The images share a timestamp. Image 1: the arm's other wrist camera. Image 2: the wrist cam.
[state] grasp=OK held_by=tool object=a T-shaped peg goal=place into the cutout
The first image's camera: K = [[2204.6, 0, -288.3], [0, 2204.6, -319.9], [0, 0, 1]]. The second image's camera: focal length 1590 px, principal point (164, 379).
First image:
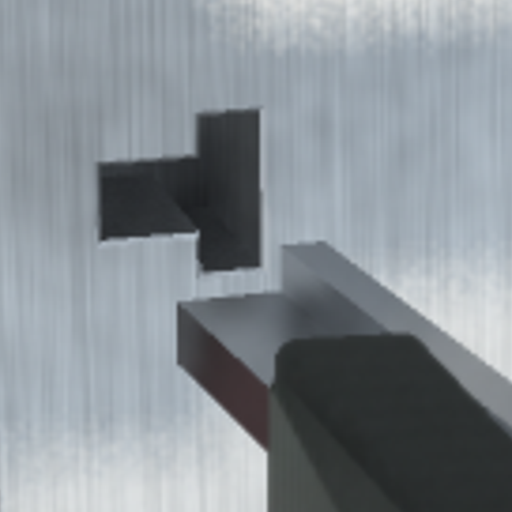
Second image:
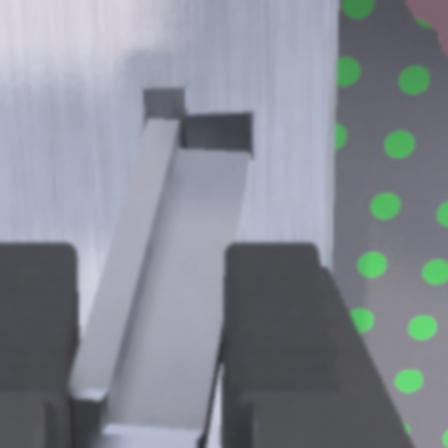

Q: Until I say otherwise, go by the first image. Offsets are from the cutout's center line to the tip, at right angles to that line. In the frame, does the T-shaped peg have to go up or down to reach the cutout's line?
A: It has to go up in the frame.
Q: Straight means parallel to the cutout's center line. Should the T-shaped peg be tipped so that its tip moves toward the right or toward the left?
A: Its tip should move toward the right.
